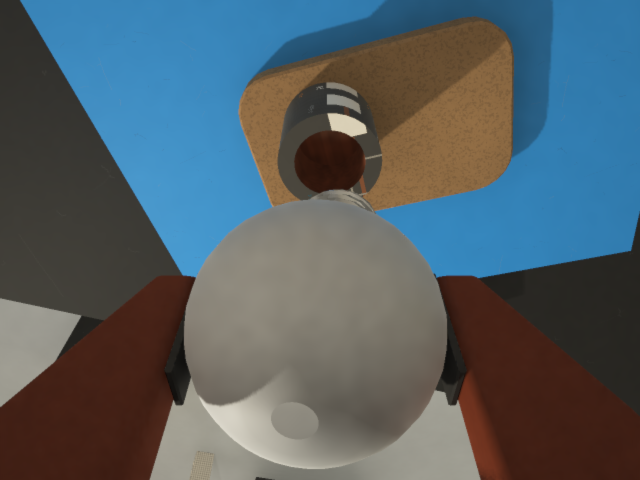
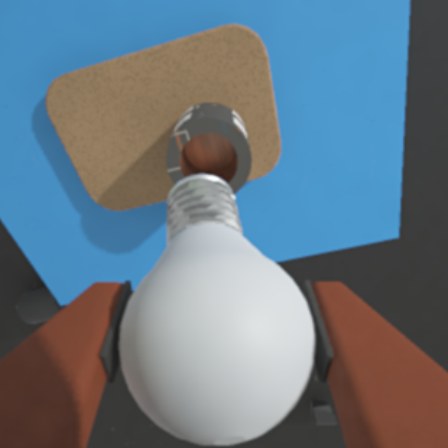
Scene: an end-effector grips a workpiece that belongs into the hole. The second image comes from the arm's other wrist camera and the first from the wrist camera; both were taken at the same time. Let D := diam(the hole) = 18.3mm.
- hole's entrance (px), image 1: [329, 164]
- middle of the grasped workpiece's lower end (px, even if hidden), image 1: [338, 226]
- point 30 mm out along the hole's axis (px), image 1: [332, 233]
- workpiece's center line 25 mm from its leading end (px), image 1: [325, 283]
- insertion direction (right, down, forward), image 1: [0.00, -0.61, 0.80]
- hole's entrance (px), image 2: [208, 163]
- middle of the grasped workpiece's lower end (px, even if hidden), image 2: [200, 200]
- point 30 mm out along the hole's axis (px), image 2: [205, 206]
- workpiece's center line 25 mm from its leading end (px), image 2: [210, 282]
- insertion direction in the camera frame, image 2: [0.00, -0.56, 0.83]
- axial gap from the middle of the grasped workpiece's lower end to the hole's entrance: 0.0275 m
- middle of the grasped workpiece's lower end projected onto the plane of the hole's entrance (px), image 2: [204, 162]
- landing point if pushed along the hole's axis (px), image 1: [334, 164]
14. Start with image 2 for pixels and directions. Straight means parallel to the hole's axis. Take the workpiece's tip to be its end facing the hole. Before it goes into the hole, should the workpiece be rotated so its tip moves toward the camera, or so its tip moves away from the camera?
It should be rotated so its tip moves away from the camera.
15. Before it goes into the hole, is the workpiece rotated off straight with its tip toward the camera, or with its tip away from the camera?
It's rotated with its tip toward the camera.
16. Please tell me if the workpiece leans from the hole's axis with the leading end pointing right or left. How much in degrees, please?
8° left
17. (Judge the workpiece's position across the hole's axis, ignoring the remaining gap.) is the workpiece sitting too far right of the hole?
no
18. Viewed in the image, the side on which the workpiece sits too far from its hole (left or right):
Left
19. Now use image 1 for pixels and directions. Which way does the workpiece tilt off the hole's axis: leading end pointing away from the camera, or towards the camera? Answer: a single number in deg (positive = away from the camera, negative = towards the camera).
15
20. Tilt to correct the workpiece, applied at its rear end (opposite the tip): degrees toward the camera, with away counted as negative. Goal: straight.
-15°
